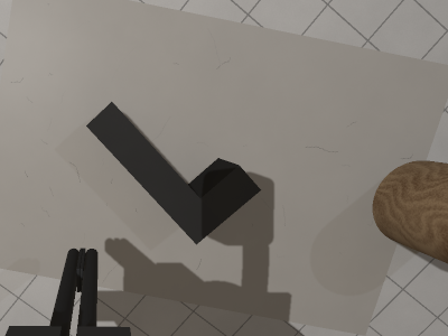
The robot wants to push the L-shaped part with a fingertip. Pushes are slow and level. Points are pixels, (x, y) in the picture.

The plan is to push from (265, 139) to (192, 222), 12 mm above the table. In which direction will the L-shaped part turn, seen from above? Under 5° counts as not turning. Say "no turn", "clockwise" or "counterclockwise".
clockwise
